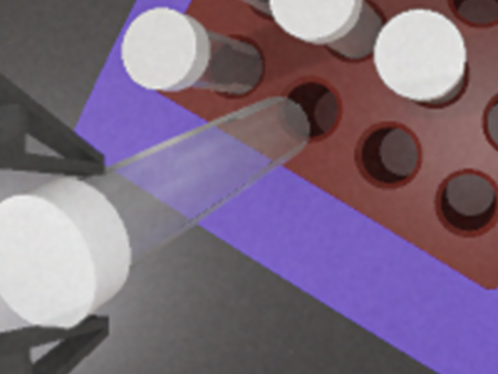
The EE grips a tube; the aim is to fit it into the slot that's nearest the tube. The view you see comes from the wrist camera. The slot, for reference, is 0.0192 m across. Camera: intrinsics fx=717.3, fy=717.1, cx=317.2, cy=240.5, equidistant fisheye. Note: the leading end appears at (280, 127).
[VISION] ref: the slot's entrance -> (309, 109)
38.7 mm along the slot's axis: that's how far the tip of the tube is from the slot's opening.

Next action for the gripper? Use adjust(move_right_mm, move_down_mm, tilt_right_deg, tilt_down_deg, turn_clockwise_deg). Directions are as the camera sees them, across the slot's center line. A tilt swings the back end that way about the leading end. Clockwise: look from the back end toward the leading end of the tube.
adjust(-0.5, -6.5, 4, -11, 0)
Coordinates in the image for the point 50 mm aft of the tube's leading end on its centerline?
(205, 168)
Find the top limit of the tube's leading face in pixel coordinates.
(278, 99)
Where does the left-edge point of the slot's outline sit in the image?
(282, 109)
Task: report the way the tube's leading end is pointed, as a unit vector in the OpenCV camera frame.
[0.29, -0.33, 0.90]
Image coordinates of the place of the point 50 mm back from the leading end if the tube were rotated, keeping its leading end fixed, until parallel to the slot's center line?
(219, 126)
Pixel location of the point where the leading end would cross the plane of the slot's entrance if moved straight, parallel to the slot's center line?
(311, 128)
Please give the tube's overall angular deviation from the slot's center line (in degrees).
11.6°
